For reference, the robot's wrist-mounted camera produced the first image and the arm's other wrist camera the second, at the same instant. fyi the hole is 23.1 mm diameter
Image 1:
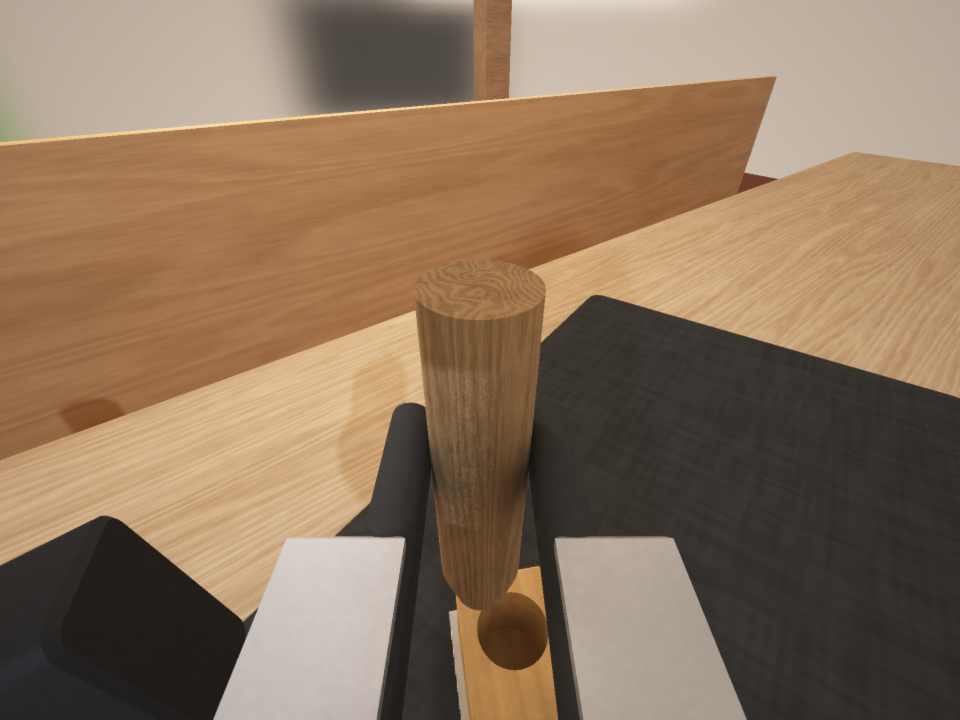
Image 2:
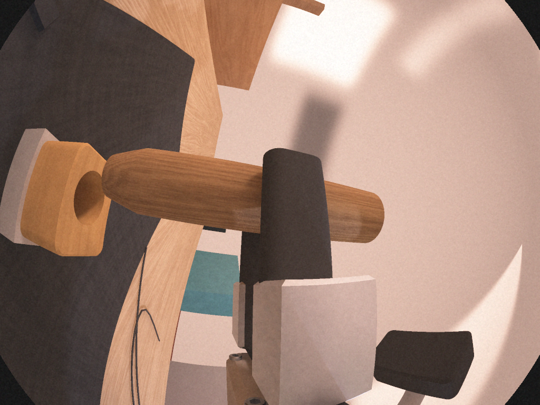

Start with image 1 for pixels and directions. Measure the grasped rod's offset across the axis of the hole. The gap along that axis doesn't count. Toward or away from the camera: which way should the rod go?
Toward the camera
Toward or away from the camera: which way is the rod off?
Away from the camera
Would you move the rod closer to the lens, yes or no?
Yes
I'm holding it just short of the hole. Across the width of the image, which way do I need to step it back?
To the right.
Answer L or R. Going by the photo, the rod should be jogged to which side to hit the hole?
R
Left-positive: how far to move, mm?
-11.0 mm
